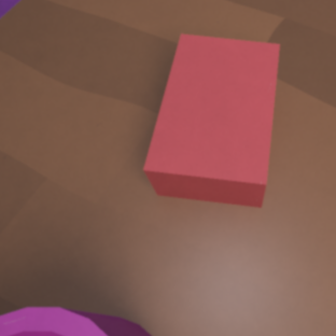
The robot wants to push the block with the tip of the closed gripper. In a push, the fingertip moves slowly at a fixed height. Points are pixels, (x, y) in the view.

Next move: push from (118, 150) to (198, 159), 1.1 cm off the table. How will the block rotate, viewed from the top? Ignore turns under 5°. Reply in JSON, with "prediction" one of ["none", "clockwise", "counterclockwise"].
{"prediction": "counterclockwise"}
